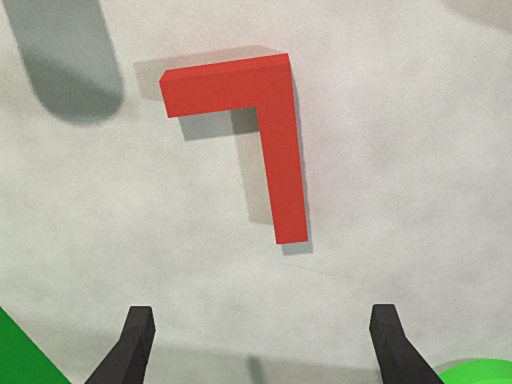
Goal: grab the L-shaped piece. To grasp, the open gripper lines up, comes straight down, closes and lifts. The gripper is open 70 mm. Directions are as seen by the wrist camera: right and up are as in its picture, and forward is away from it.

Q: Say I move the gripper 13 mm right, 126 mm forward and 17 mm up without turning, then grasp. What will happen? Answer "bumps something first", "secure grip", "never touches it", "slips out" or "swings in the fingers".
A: secure grip

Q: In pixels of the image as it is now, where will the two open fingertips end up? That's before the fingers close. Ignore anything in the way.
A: [223, 232] and [339, 231]
